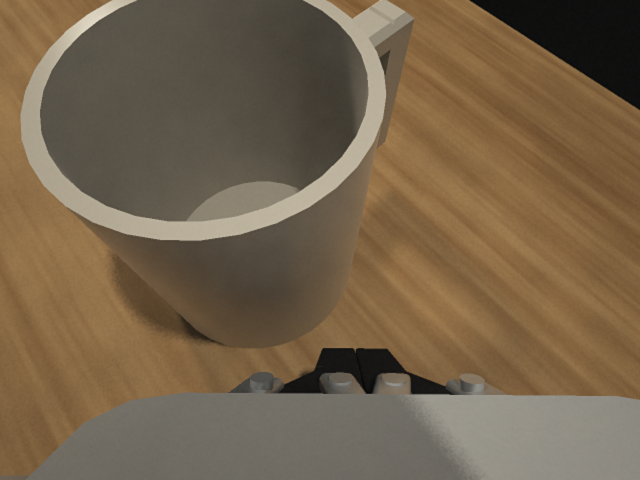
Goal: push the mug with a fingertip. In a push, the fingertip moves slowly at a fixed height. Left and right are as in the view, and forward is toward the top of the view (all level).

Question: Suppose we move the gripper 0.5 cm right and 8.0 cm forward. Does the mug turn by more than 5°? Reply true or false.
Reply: true

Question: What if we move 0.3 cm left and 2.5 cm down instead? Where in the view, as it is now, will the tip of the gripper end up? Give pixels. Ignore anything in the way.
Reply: (335, 396)

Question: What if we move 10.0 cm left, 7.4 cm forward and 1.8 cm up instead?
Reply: (7, 109)

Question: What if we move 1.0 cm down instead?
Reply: (351, 390)
